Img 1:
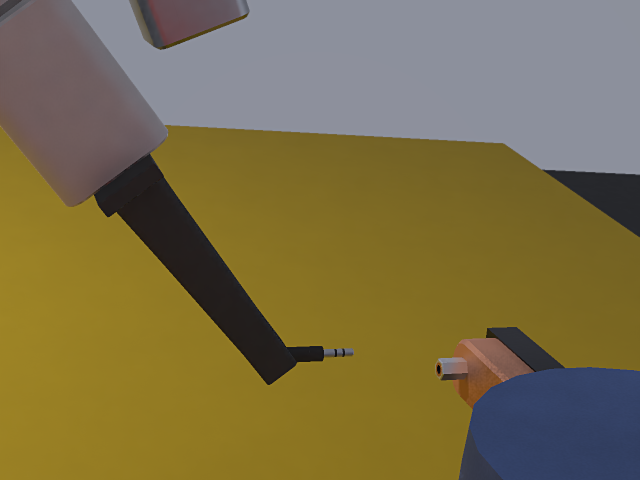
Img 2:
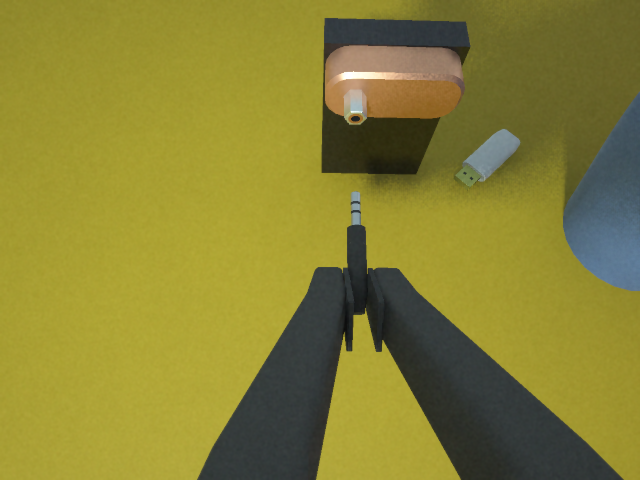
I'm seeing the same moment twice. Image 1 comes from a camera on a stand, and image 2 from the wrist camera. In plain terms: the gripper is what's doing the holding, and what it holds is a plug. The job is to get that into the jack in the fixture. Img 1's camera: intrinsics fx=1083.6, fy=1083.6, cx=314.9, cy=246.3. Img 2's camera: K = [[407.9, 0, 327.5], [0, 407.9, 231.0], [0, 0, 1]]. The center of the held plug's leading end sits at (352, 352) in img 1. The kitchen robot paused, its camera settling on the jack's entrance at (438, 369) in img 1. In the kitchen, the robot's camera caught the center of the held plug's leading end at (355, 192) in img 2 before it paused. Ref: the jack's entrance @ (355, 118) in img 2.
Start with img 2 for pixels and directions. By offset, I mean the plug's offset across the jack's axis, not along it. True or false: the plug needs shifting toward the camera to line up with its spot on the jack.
False

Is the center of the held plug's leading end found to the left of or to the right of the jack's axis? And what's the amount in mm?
left, 1 mm

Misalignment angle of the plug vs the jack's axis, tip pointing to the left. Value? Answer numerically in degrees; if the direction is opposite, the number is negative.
0
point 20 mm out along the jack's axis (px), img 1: (396, 371)
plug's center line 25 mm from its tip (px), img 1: (296, 354)
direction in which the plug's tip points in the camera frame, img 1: [0.95, -0.01, 0.31]
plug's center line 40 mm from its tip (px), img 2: (358, 303)
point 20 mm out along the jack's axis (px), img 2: (356, 159)
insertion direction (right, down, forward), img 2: [0.01, -0.92, 0.40]
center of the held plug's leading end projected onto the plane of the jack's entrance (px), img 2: (353, 103)
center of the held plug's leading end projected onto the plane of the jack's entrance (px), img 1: (439, 348)

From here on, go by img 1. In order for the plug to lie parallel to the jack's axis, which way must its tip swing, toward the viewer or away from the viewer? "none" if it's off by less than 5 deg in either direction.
none
